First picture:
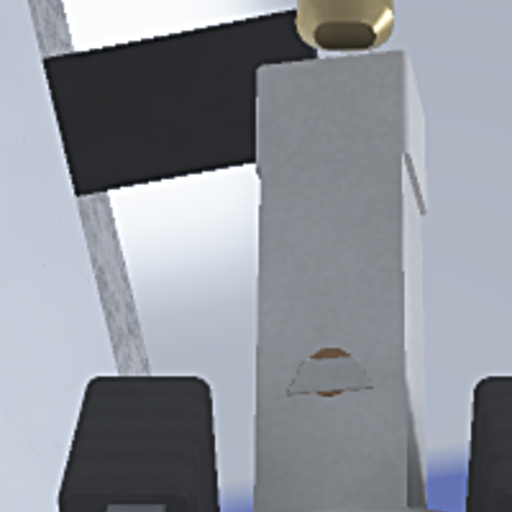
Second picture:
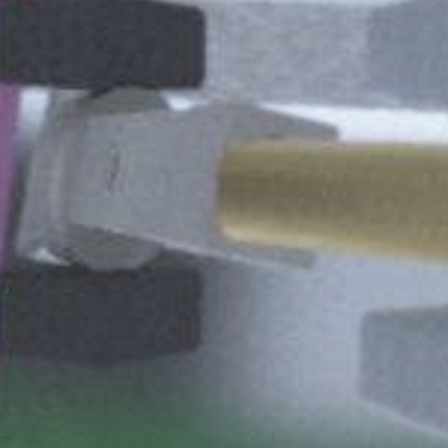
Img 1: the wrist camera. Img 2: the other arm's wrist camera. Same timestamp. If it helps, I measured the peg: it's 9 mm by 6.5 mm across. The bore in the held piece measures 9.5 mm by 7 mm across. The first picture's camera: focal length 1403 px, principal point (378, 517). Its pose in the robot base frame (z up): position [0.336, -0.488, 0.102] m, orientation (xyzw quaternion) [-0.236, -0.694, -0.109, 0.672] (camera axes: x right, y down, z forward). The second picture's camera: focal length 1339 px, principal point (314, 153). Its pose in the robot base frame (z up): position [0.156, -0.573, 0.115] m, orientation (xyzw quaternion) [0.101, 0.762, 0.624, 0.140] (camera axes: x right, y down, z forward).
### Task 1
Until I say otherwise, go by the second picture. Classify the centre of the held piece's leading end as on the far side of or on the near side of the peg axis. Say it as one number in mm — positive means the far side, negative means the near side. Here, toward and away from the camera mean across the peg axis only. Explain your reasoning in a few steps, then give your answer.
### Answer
The second picture: leading end at (273, 187), peg at (236, 189)
The first picture: leading end at (343, 92), peg at (344, 36)
Let g be the gap along the axis, d the offset away from the second picture's camera, and s the offset downward in the second picture
s ≈ -0.4 mm
In the second picture it looks -3.3 mm out along the axis: 0.58 g - 0.81 d = -3.3
In the first picture it looks 5.0 mm out along the axis: 0.65 g + 0.76 d - 0.05 s = 5.0
Solving: g = 1.6 mm, d = 5.2 mm
So: 5.2
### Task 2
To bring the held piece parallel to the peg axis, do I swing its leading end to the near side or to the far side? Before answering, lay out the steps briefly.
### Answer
Leading end at (273, 187)
50 mm back along its center line: (108, 178)
If it were straight, that would be at (20, 171)
The difference has a component of 83.1 px to the far side
At about 7.32 px/mm, that's 83.1 / 7.32 = 11.4 mm
Its tail end leans asin(11.4 / 50) = 13° that way, so its leading end points to the near side
So: far side
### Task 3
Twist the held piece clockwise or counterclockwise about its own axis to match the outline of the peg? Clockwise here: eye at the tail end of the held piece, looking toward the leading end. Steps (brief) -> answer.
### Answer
Across its leading end, its midline runs from (258, 263) to (288, 112)
Matched to the peg, that would run from (272, 264) to (274, 110)
So it's rolled about 11° counterclockwise
So: clockwise
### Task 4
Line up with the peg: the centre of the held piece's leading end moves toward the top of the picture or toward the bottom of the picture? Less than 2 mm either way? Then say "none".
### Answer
none
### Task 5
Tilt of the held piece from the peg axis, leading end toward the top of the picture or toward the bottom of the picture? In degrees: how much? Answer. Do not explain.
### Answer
0°
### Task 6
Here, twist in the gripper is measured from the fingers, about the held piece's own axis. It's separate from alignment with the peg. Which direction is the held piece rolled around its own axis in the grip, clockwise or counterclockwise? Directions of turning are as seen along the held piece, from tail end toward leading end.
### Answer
counterclockwise
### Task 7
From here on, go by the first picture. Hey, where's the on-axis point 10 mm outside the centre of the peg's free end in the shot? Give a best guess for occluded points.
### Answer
(343, 114)
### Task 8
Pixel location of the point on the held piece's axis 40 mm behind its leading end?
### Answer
(343, 496)
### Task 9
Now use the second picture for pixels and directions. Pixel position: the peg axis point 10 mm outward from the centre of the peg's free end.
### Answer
(173, 185)
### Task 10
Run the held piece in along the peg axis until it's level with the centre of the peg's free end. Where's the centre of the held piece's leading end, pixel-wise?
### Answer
(283, 188)
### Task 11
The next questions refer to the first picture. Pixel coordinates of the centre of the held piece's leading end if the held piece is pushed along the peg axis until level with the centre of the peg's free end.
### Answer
(343, 80)
